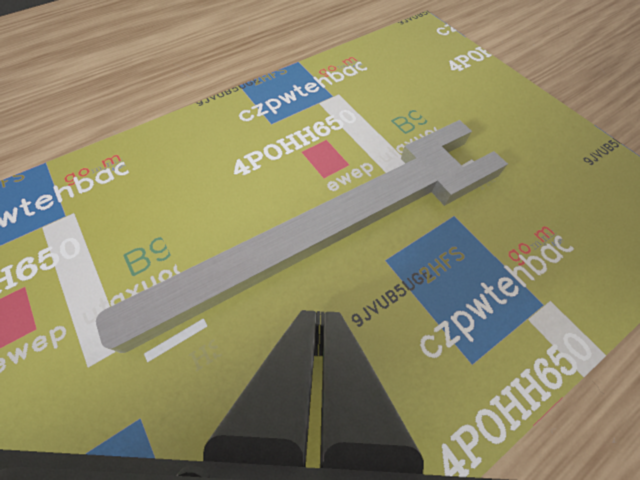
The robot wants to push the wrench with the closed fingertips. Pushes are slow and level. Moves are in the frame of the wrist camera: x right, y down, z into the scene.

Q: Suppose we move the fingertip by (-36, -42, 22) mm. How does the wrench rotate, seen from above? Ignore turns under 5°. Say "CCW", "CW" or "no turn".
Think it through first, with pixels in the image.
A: The push goes from (319, 325) to (243, 227).
In the image, it goes mostly up.
The center of mass is at (338, 218).
The push's line passes left of the center of mass.
Pushing up, left of the center of mass, turns it clockwise.
Answer: CW
